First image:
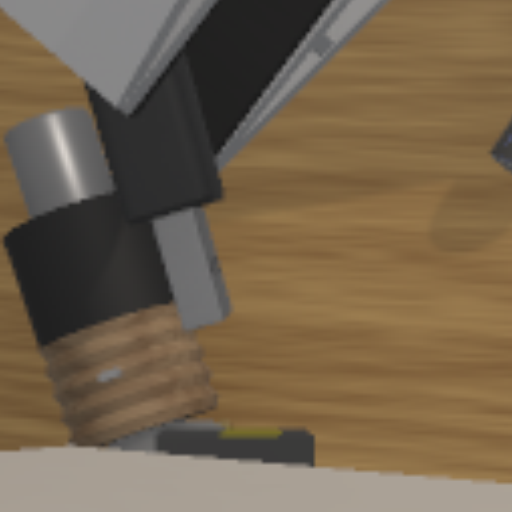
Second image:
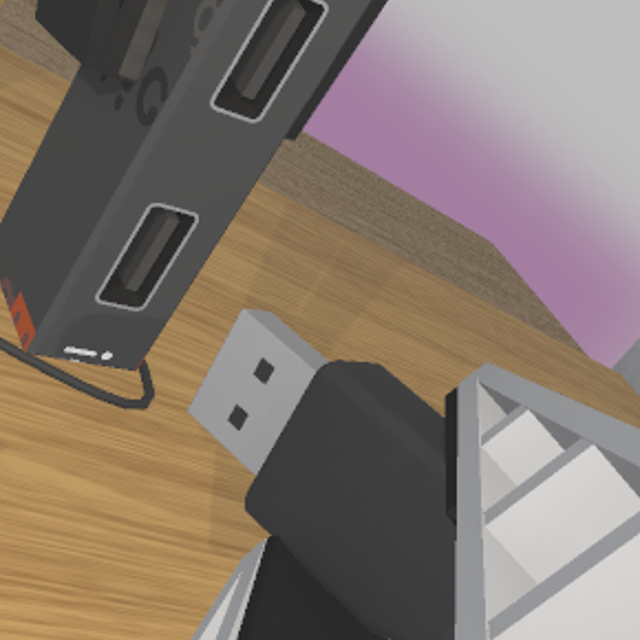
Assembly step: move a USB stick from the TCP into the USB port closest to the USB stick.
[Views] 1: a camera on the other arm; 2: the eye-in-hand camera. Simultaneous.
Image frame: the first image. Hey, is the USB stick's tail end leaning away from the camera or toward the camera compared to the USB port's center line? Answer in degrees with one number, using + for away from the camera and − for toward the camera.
-11.0
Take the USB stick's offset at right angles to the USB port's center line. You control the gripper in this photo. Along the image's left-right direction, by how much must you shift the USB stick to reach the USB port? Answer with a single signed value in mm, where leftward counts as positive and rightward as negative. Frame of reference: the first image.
-4.0 mm
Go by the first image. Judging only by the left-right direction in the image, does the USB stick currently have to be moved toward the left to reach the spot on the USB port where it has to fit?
No
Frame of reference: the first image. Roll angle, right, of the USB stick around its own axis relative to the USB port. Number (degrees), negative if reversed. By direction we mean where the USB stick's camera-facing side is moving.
-5.2
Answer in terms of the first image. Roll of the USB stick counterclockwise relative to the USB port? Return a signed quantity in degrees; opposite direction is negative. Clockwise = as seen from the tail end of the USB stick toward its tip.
-5.2
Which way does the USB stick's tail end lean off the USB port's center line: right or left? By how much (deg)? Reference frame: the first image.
16.2° left
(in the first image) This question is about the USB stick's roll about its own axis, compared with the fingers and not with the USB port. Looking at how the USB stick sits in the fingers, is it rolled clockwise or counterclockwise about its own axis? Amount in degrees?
11.4° counterclockwise
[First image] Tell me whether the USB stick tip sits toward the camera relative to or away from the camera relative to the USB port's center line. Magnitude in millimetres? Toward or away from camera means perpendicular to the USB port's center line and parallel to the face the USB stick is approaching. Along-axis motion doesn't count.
0.3 mm toward
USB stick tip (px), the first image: [209, 321]
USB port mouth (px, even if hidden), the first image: [245, 453]
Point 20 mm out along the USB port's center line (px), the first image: [245, 269]
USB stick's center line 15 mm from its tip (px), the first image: [170, 184]
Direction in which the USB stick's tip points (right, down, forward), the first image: [0.27, 0.93, 0.23]
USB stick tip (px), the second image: [228, 360]
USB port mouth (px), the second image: [146, 258]
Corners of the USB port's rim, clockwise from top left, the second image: [152, 204], [197, 216], [140, 308], [96, 299]
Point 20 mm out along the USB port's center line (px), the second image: [211, 401]
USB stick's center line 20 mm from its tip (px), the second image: [367, 486]
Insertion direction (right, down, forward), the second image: [-0.41, -0.75, 0.51]
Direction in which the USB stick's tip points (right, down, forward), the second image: [-0.69, -0.61, 0.39]
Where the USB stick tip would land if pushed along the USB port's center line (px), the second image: [182, 263]
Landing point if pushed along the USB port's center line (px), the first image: [209, 453]
